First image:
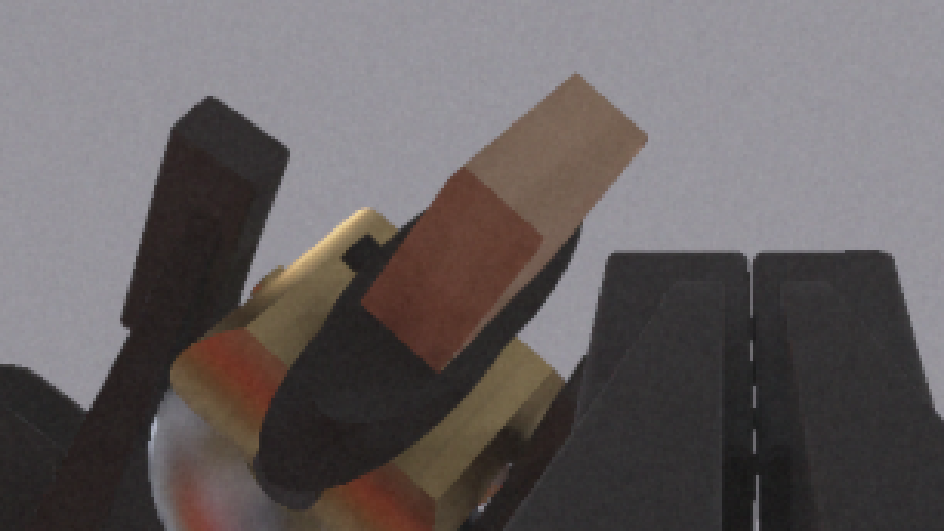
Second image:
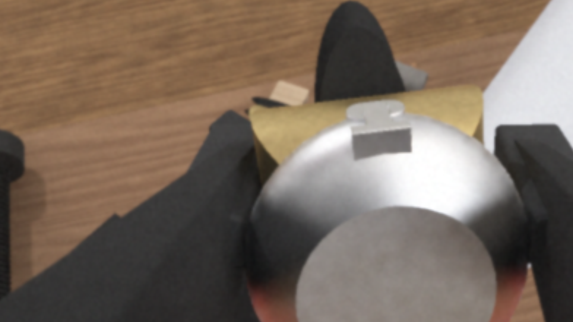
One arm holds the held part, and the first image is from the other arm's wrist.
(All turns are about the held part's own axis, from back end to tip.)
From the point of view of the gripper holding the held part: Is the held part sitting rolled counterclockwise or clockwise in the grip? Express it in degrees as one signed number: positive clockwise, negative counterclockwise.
-4
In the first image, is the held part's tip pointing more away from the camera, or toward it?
Toward
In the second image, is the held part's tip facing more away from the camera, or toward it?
Away
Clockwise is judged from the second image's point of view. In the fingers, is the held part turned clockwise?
No
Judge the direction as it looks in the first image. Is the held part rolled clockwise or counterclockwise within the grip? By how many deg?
Clockwise, 4°
